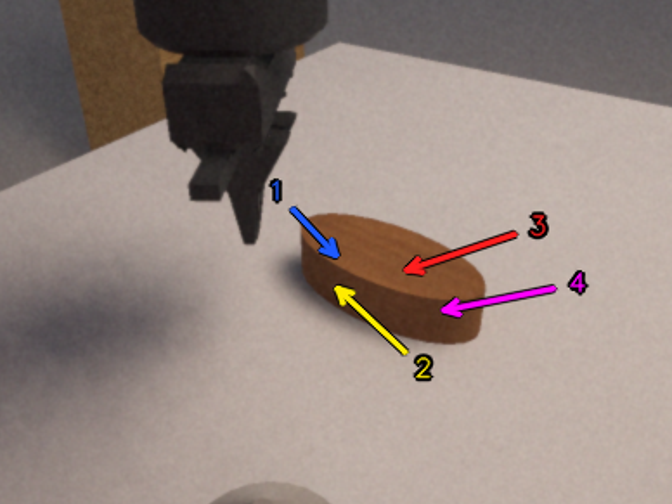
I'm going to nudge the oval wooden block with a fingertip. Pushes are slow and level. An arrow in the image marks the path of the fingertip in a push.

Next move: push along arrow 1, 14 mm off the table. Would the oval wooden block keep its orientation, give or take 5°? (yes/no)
no
